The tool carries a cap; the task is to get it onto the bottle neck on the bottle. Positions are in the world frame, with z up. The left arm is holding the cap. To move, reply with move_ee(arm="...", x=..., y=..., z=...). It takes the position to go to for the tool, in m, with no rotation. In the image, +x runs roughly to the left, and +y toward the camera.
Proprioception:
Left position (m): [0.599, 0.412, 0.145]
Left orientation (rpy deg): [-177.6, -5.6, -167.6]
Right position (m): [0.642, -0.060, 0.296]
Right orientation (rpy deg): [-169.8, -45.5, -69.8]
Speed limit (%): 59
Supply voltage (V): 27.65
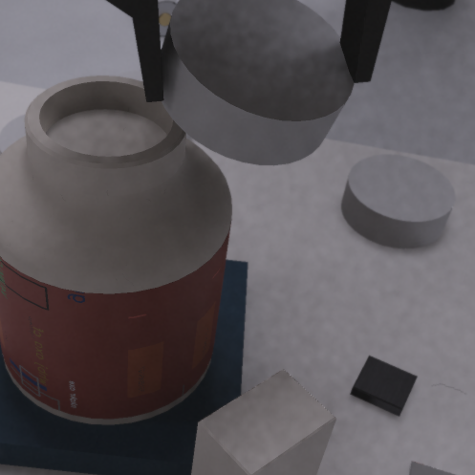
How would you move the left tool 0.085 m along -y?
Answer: move_ee(arm="left", x=0.599, y=0.327, z=0.145)

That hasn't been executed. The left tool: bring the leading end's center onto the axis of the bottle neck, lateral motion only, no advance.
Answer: move_ee(arm="left", x=0.642, y=0.413, z=0.145)
